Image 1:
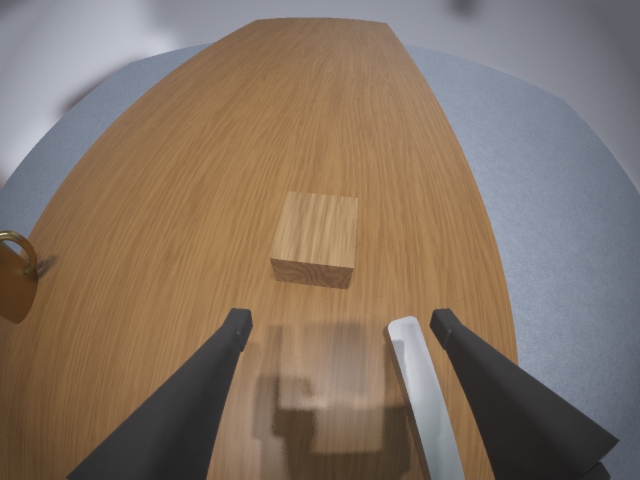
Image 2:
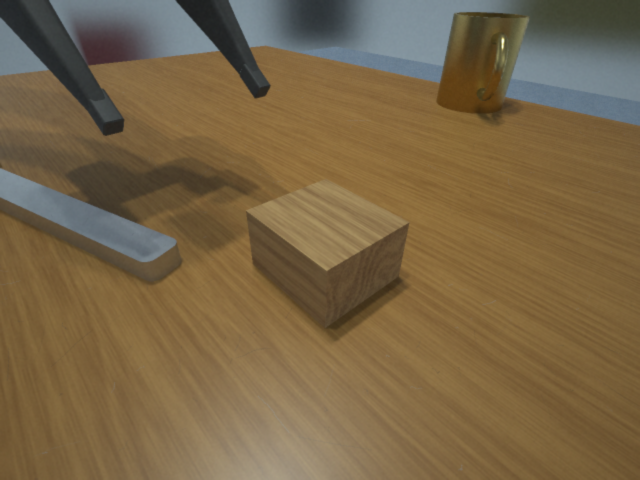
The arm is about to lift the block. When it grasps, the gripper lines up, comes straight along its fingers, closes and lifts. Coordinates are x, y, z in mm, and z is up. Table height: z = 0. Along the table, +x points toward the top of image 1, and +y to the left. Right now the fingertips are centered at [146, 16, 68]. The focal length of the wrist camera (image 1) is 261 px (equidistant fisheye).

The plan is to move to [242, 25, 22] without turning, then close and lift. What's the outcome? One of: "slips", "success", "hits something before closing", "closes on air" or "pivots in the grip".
success

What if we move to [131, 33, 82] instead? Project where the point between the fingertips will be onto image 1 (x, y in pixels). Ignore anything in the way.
[296, 356]

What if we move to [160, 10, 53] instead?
[353, 300]

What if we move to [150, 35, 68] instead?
[297, 313]

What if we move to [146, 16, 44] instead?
[339, 334]

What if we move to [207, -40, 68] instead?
[440, 204]

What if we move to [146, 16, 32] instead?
[337, 340]

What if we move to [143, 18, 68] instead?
[339, 330]
